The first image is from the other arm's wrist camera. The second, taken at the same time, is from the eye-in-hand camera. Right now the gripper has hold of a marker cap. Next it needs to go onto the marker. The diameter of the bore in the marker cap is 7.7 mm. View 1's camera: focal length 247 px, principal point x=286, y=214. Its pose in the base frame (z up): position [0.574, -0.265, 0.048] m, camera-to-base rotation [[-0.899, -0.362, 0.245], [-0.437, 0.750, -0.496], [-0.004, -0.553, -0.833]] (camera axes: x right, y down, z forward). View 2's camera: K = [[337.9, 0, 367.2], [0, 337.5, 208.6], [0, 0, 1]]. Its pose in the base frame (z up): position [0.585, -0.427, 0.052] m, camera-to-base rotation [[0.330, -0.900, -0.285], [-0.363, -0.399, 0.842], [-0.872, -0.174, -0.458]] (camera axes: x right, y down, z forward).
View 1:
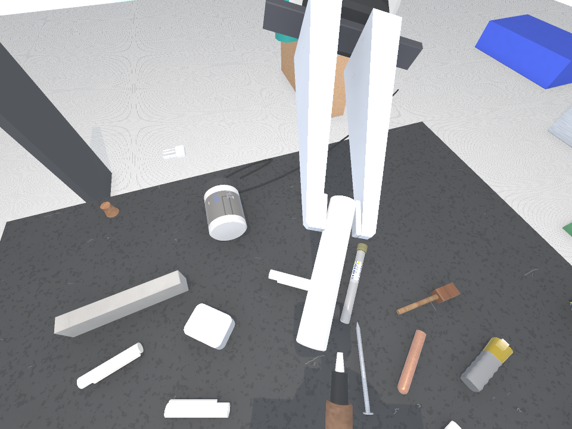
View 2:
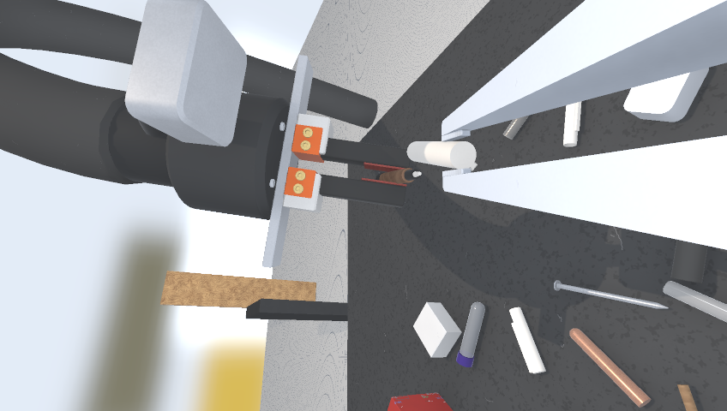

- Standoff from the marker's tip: 1.4 mm
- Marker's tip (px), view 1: x=340, y=352

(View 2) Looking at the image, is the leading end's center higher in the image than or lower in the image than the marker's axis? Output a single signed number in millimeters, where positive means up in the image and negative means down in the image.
+11.6

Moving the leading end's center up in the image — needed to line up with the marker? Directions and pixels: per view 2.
No
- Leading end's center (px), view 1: x=310, y=345
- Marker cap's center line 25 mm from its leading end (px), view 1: x=327, y=271
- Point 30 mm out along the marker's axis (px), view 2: x=449, y=169
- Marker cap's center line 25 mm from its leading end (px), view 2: x=434, y=153
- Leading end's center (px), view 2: x=416, y=151

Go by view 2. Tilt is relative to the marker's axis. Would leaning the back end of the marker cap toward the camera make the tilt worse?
Yes

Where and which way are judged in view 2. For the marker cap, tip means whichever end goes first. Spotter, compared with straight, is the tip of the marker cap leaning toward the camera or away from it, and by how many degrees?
Away from the camera, 8°
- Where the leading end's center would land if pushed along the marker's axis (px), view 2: x=415, y=151
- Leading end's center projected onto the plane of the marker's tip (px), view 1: x=310, y=350
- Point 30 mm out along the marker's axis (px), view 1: x=341, y=265
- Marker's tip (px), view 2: x=419, y=173

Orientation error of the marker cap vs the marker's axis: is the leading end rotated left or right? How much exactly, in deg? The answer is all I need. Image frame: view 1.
10° left
